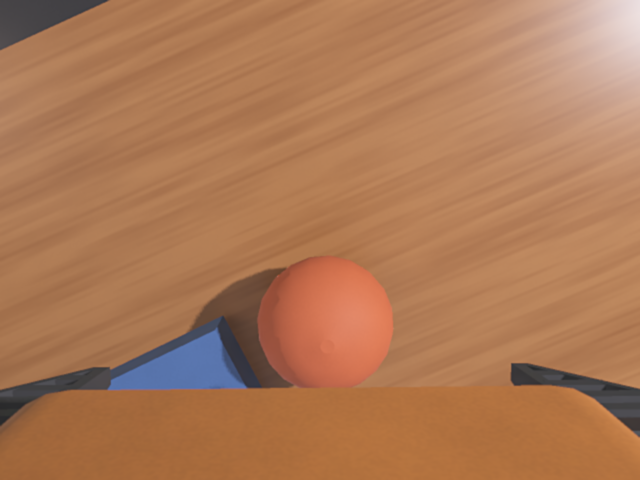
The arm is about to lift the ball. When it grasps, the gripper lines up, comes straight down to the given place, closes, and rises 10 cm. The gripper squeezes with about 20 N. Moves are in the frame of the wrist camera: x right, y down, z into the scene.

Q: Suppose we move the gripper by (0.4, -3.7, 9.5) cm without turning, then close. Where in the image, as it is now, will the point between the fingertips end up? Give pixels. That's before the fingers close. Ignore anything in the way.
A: (323, 237)

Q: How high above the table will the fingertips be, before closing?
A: 2.9 cm

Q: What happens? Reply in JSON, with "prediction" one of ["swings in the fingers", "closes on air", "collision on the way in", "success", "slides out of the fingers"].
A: {"prediction": "closes on air"}

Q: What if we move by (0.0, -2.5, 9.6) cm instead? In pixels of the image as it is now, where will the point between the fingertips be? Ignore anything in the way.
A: (315, 263)

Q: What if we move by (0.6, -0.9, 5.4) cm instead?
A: (331, 313)
